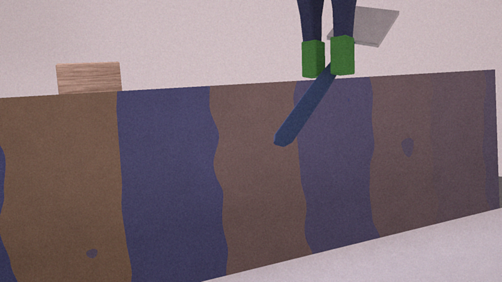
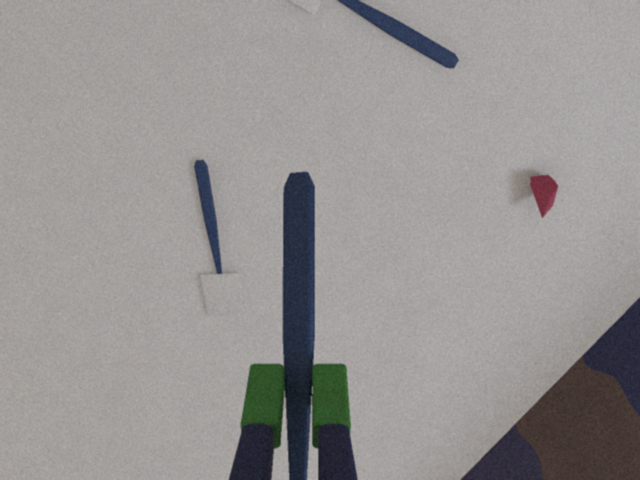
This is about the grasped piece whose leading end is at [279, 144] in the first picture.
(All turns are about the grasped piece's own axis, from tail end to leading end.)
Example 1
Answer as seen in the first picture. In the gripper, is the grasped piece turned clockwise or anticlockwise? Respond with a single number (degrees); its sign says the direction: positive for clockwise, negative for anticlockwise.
18
